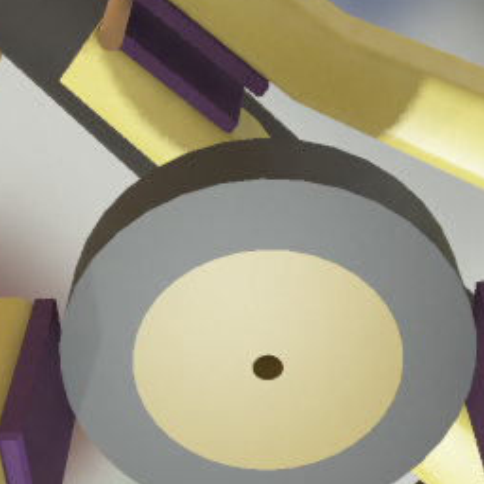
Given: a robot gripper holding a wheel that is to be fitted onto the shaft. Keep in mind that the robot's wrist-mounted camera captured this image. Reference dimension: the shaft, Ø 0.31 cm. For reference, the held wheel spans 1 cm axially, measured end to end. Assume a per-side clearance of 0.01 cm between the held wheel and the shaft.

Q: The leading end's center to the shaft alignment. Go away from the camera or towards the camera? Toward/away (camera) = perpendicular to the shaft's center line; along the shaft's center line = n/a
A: towards
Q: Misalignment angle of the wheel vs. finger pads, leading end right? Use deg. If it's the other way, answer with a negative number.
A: 0
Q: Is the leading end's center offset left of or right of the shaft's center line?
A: right
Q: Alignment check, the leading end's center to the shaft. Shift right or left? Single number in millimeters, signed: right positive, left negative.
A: -21.5
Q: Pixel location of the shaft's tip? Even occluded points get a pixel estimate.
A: [109, 39]
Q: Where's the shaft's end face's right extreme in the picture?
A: [122, 40]
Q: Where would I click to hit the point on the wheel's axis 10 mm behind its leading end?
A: [267, 366]
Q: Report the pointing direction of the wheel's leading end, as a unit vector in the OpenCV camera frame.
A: [0.00, -0.57, 0.82]
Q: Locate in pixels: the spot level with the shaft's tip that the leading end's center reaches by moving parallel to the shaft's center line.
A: [261, 197]
